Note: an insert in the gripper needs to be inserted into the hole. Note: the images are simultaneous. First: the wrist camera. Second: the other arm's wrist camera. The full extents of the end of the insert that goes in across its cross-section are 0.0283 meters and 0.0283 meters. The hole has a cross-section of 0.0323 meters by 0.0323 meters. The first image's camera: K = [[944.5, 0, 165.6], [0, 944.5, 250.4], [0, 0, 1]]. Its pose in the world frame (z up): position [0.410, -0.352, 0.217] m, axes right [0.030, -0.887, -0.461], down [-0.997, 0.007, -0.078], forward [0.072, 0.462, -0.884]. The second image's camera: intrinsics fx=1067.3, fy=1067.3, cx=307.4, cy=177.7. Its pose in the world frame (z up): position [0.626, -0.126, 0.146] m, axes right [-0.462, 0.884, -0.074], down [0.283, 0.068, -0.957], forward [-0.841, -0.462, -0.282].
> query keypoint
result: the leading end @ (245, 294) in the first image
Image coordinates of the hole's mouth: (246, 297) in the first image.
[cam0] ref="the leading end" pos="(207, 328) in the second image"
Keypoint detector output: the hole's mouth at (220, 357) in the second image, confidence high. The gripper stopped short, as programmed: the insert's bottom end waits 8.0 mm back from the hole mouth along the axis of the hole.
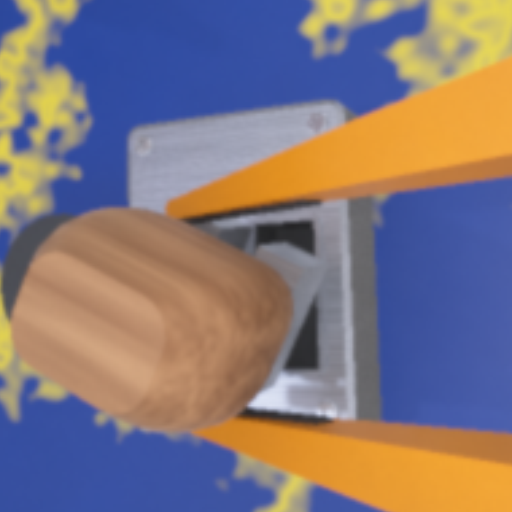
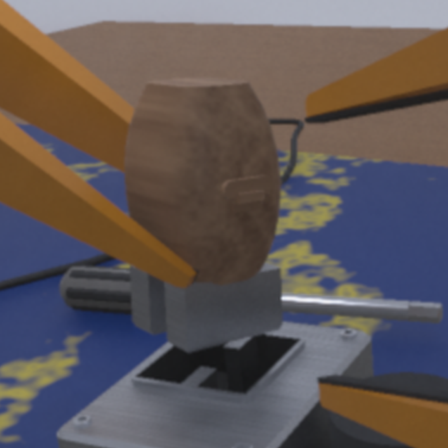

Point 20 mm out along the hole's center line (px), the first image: (208, 293)
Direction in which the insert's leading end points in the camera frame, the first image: [0.46, -0.05, 0.89]
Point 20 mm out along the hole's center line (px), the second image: (212, 286)
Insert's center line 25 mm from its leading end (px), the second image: (203, 234)
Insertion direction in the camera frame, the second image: [0.07, 0.96, 0.28]
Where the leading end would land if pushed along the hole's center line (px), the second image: (210, 356)
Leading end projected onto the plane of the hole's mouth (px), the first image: (259, 296)
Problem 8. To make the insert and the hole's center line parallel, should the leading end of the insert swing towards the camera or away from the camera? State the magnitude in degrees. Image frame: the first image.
1° towards
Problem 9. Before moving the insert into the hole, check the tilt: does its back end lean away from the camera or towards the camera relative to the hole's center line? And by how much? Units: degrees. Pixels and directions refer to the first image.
1° towards
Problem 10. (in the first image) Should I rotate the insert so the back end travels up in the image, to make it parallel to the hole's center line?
Yes
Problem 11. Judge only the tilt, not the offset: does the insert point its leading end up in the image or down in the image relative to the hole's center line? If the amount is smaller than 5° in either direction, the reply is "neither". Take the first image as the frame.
Up
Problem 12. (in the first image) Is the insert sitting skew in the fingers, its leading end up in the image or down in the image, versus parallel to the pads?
Up
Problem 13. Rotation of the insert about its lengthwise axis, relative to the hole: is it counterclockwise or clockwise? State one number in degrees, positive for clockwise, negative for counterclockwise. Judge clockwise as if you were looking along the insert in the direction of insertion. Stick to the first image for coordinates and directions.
28
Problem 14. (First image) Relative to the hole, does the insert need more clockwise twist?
No.
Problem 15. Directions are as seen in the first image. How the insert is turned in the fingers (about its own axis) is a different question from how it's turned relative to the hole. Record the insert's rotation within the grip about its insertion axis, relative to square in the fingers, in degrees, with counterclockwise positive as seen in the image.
-29°
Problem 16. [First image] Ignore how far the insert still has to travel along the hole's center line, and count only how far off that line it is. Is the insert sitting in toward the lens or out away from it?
in
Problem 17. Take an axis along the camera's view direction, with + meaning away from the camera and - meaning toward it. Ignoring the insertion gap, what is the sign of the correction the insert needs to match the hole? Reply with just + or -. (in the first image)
+
